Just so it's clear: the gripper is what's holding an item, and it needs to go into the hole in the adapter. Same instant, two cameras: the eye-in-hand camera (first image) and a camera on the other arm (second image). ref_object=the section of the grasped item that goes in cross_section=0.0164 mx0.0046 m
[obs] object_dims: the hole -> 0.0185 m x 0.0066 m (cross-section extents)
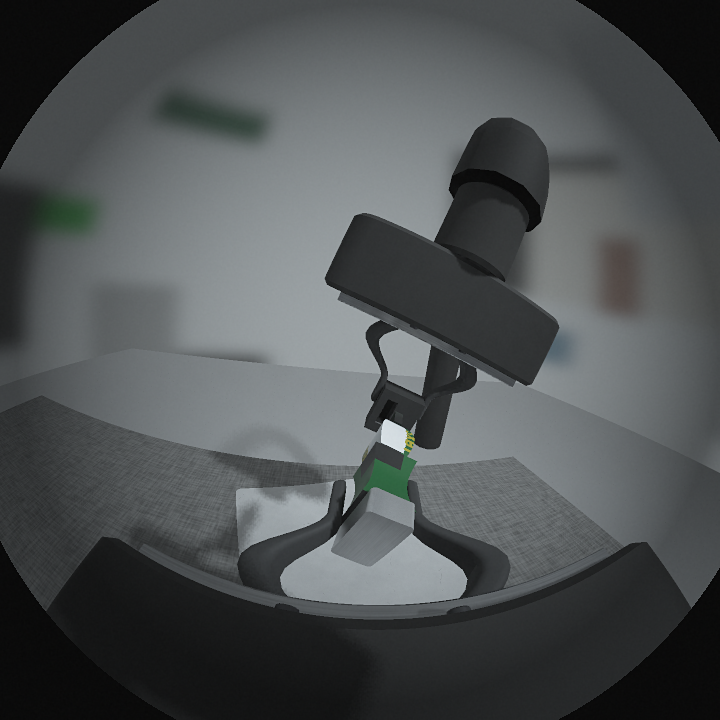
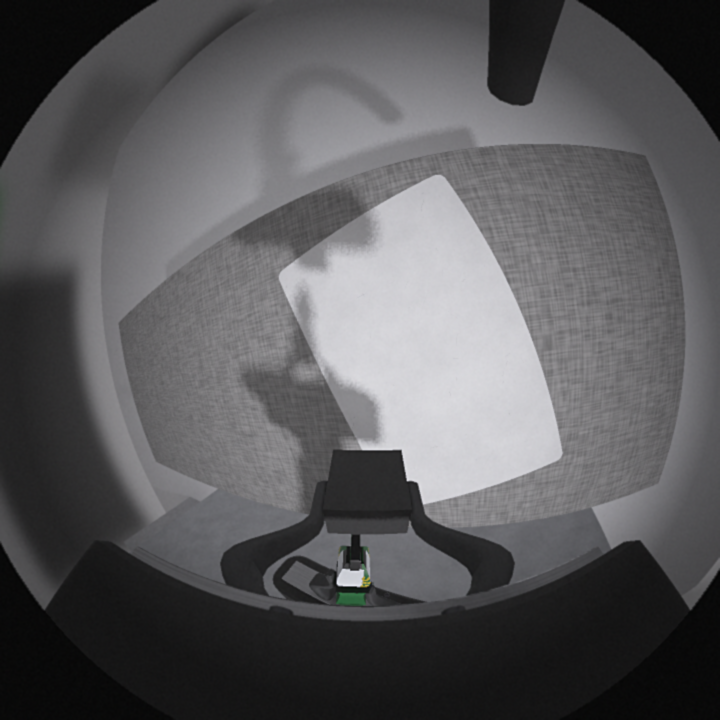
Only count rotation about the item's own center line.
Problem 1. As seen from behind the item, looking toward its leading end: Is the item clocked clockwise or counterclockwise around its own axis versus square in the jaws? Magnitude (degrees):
clockwise, 26.9°
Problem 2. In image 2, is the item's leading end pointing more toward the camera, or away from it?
toward
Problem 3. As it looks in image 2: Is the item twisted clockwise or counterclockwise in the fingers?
counterclockwise
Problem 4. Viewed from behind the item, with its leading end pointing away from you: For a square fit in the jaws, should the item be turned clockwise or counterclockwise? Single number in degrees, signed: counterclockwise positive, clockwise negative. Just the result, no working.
26.9
